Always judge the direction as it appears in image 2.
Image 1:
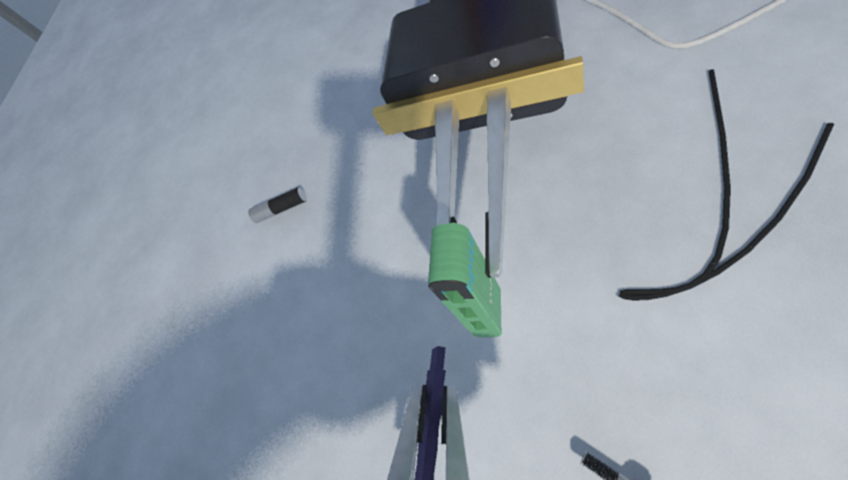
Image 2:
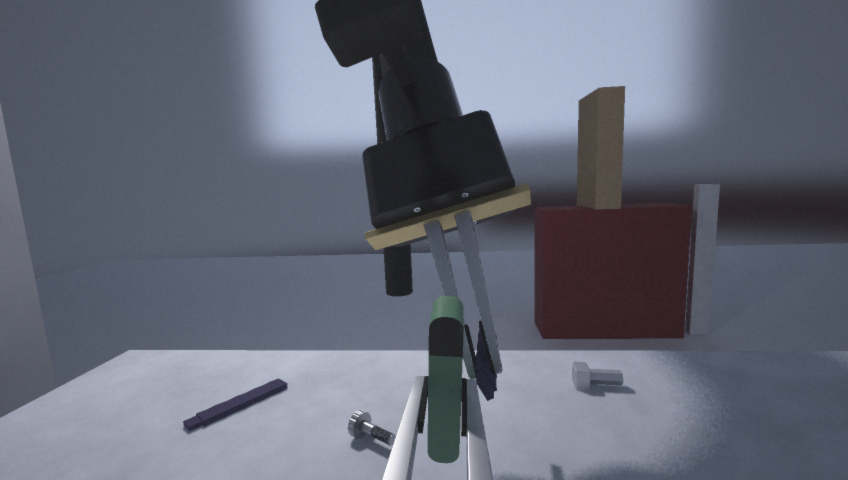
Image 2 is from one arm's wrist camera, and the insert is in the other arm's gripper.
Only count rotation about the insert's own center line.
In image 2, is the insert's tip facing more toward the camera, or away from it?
toward
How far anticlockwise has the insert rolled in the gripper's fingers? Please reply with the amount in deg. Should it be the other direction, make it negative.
+14
